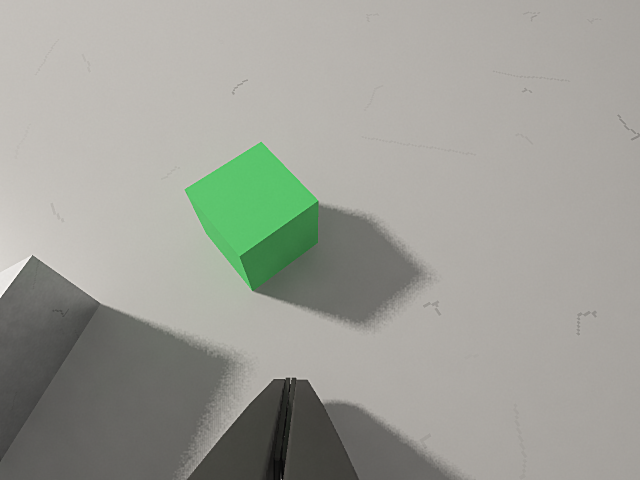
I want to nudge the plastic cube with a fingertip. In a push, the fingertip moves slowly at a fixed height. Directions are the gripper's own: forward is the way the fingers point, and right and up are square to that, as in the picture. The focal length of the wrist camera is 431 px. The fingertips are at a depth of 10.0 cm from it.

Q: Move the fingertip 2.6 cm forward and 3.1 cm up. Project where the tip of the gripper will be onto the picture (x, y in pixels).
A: (300, 234)

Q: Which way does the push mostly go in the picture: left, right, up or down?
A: up

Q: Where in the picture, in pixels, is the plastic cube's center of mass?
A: (256, 218)

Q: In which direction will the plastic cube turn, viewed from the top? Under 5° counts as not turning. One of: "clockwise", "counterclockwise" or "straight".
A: counterclockwise

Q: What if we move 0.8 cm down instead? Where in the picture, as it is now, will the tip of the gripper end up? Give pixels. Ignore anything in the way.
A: (290, 417)

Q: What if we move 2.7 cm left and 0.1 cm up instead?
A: (175, 384)
